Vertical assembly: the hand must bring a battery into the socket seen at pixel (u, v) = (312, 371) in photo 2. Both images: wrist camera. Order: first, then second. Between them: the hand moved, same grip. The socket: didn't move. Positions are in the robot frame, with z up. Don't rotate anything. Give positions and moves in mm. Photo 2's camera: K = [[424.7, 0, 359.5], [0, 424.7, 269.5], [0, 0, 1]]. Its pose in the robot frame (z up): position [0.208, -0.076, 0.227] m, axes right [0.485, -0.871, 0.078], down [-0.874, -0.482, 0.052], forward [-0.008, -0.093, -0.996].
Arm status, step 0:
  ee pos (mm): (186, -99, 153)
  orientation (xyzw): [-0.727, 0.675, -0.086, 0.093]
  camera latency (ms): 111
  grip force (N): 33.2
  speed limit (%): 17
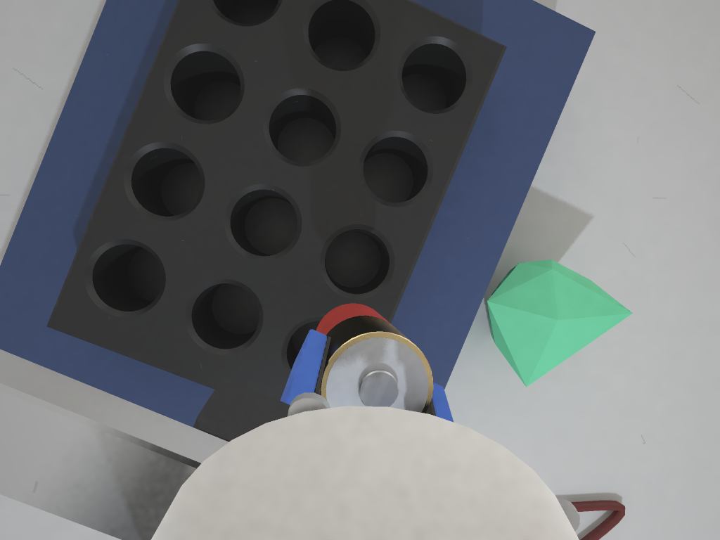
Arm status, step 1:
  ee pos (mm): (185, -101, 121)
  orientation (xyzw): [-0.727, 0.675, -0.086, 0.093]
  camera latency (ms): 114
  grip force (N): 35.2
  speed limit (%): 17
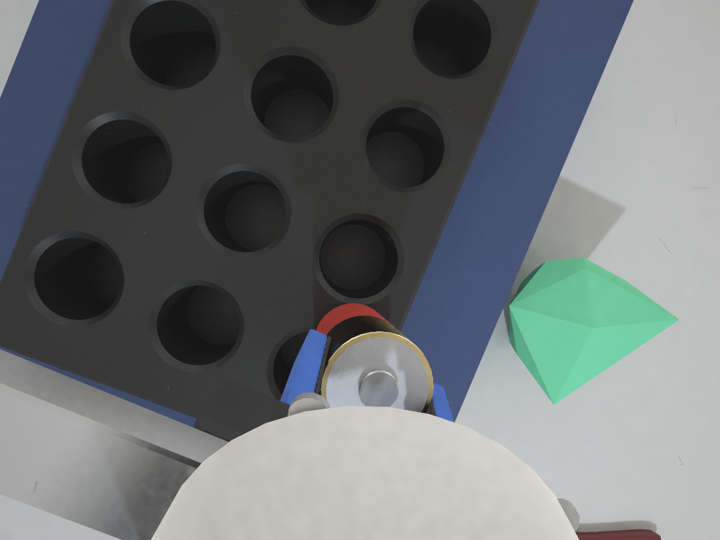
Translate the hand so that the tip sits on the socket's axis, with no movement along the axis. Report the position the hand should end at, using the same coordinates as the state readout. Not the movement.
(169, -94, 121)

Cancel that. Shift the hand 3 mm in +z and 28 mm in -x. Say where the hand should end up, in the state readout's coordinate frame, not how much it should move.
(157, -101, 124)

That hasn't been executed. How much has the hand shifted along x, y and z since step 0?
(-1, -2, -32)
